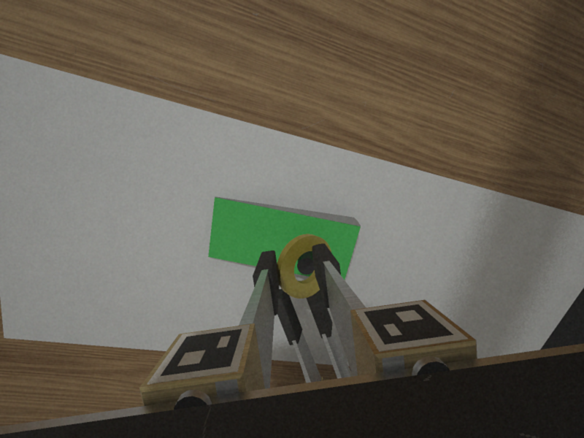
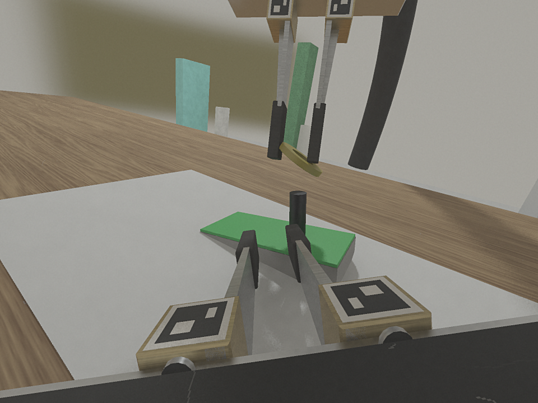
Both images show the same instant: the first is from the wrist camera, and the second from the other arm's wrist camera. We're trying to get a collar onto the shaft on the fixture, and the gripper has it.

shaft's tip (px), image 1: x=306, y=266
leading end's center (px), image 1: x=303, y=264
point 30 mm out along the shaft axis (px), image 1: x=307, y=292
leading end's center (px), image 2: x=299, y=161
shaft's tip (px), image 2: x=298, y=192
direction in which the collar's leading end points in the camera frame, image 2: [-0.57, 0.75, 0.34]
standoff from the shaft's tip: 20 mm
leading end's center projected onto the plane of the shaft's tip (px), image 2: x=298, y=188
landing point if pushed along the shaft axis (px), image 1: x=303, y=249

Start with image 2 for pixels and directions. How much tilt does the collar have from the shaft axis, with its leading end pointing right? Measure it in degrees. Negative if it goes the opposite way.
-36

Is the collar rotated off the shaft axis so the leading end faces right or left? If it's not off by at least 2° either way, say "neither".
left

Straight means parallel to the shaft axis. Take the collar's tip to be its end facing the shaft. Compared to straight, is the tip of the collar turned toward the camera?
No

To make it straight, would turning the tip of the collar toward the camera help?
Yes

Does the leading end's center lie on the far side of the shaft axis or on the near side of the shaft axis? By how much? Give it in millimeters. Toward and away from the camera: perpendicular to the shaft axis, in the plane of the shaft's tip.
far side, 12 mm

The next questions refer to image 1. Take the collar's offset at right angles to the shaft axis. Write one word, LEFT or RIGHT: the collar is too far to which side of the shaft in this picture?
LEFT
